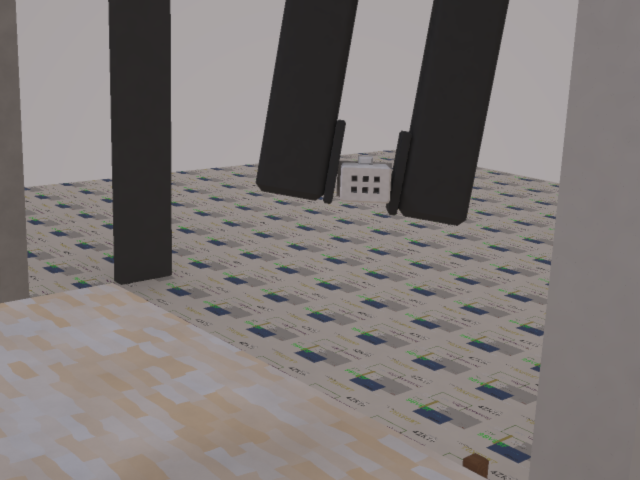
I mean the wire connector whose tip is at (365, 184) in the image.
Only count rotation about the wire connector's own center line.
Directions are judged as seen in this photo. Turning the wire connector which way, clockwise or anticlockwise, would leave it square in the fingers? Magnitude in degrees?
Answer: Clockwise, 7.5°
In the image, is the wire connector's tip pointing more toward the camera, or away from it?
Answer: Toward
